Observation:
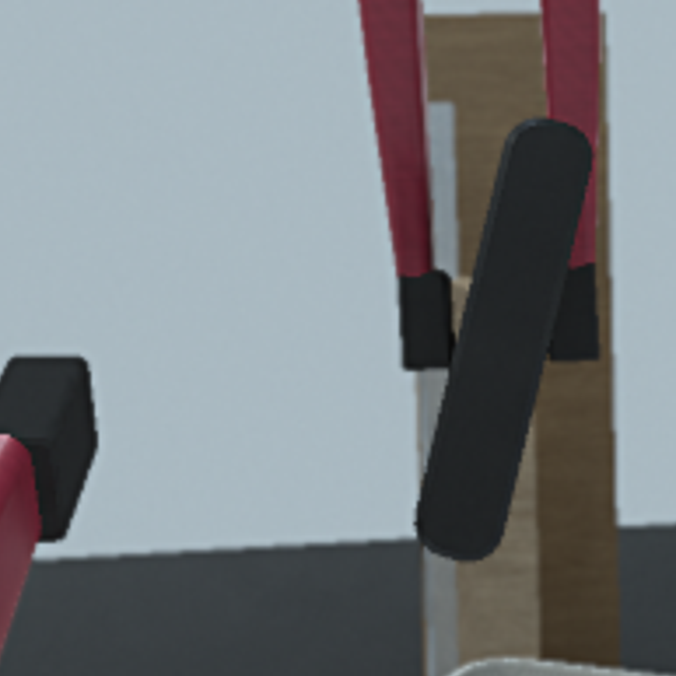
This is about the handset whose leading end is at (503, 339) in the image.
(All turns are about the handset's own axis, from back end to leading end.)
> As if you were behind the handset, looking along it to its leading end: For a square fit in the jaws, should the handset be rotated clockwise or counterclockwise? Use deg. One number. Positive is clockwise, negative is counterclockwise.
17
